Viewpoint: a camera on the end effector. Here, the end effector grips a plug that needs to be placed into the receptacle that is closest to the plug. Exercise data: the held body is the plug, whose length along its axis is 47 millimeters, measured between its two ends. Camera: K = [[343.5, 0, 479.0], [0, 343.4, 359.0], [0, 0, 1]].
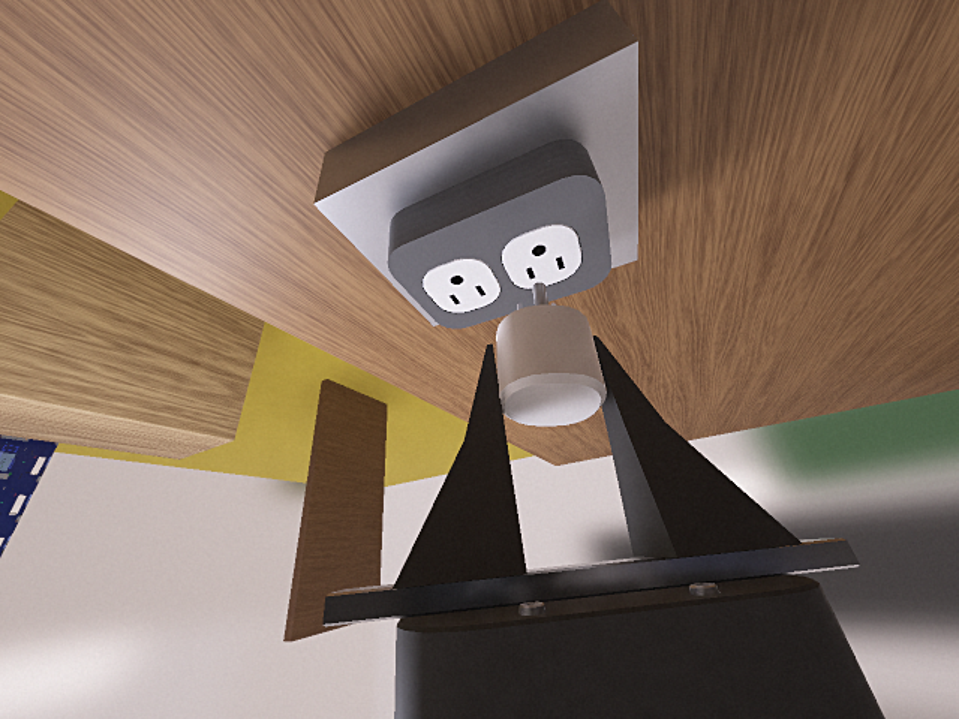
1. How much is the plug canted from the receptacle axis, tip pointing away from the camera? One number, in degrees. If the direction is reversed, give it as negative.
10

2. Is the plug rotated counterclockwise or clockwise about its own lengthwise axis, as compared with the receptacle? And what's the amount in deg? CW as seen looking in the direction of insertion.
clockwise, 21°

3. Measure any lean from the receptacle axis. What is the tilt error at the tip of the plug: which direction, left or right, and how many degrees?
Right, 3°

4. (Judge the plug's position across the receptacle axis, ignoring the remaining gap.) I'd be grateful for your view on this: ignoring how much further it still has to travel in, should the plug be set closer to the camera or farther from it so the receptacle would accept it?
farther

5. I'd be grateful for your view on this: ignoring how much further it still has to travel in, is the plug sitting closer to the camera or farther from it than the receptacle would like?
closer

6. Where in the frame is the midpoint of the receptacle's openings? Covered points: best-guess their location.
(542, 260)

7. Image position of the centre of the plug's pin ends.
(537, 298)

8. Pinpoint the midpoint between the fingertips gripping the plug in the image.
(541, 343)

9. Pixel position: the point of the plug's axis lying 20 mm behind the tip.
(542, 338)

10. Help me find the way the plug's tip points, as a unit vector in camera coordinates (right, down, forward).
[0.01, -0.79, 0.62]

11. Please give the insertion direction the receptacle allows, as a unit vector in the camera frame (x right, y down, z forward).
[-0.09, -0.87, 0.49]

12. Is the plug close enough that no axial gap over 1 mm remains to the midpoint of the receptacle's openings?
no

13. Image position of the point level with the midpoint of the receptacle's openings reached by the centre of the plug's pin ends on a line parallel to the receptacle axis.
(528, 260)

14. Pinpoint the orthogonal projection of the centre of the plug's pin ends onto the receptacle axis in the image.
(551, 298)

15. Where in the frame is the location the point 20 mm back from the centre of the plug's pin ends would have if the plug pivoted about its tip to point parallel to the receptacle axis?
(547, 343)
